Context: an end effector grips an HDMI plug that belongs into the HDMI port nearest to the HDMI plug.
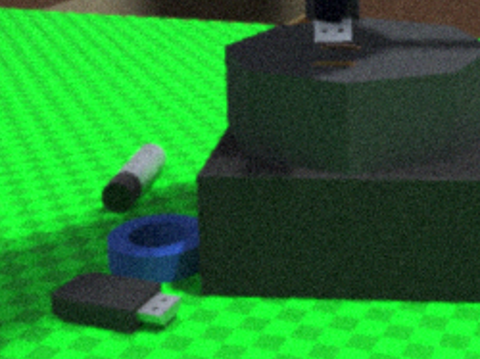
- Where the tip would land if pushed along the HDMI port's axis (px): (333, 47)
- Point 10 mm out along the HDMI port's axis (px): (339, 22)
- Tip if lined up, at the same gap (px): (339, 42)
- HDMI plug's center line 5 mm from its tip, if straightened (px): (333, 29)
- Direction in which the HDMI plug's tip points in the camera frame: [0.02, 0.98, -0.21]
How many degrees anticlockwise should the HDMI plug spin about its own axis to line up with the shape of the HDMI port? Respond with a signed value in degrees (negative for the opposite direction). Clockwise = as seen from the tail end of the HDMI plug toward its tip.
0
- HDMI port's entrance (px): (340, 47)
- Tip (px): (333, 42)
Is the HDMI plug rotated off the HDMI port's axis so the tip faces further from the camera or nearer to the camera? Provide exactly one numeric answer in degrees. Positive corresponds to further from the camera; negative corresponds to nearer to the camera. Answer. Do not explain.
-22
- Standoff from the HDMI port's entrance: 2 mm
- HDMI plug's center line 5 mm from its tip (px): (333, 29)
